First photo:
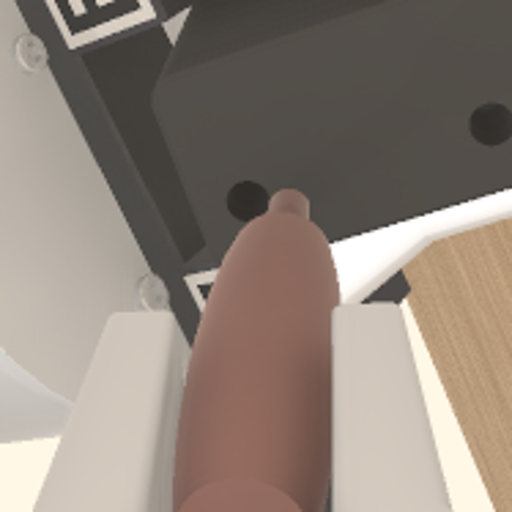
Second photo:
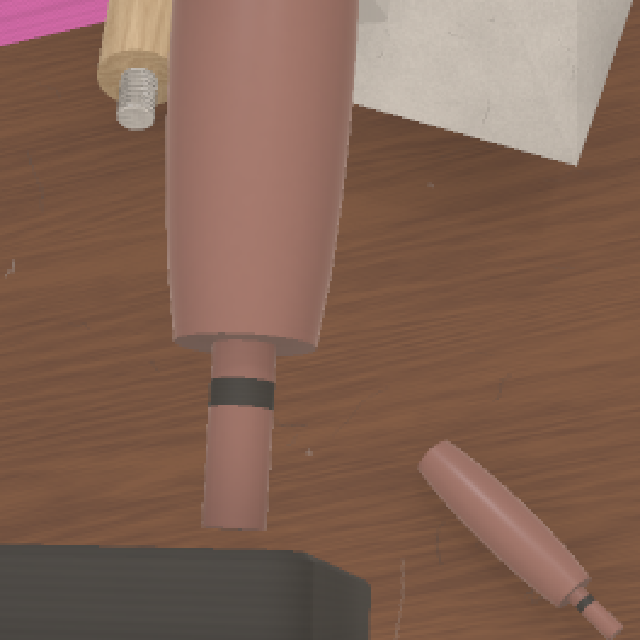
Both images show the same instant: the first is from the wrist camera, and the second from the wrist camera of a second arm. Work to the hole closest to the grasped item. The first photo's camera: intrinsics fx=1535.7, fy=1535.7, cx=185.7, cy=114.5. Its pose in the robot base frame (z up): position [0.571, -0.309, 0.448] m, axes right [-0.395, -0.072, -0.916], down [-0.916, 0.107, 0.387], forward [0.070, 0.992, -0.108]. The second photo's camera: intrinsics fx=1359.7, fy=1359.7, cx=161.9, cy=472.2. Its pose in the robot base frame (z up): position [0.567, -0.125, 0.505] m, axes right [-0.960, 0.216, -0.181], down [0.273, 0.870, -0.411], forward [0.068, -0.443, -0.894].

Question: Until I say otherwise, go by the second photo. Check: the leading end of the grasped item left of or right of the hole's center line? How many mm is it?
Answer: right, 2 mm
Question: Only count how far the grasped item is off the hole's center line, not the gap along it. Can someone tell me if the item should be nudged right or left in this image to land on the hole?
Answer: It should be nudged left.
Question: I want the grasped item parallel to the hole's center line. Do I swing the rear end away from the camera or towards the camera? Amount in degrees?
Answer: away, 2 degrees
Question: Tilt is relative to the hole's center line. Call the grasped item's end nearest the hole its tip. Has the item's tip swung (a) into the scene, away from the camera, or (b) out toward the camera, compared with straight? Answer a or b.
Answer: a
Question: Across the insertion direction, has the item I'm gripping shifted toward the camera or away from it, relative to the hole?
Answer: It has shifted away from the camera.
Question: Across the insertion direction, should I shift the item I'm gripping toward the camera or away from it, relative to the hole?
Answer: I should shift it toward the camera.
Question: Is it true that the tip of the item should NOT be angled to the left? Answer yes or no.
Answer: yes
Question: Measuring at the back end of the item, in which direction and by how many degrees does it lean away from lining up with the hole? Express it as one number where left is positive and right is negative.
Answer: -2°
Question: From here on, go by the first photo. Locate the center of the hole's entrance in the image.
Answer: (248, 201)
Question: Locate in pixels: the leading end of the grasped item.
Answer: (289, 206)
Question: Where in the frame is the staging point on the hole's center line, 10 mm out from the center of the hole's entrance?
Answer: (240, 238)
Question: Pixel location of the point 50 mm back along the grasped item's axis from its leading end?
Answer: (247, 496)
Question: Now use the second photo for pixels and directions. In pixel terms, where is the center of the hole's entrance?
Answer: (202, 552)
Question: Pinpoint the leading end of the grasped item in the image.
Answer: (233, 529)
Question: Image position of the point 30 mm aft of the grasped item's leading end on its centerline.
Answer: (261, 64)
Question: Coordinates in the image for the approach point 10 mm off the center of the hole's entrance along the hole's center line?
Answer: (206, 388)
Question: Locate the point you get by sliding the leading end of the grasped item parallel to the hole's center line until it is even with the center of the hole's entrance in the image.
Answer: (233, 555)
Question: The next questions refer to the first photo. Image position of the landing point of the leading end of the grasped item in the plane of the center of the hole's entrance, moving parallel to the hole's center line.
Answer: (290, 200)
